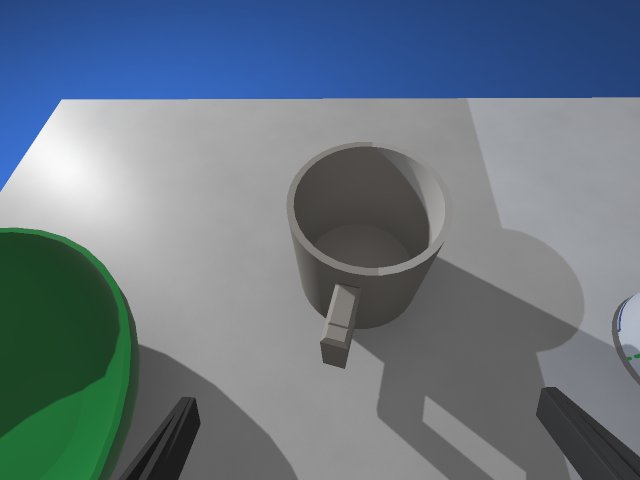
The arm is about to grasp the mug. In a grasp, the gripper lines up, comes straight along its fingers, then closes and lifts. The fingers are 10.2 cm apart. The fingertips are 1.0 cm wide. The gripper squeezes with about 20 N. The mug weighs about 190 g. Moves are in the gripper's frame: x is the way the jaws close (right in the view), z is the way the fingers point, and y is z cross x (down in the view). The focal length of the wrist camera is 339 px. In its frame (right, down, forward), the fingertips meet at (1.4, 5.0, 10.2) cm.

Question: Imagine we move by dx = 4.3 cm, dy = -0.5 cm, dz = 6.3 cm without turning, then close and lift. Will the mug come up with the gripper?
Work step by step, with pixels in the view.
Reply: Open fingertips: (332, 293) and (551, 285)
Their height above the table: 5.8 cm
Way in: a finger hits the mug at (329, 326).
Answer: No.
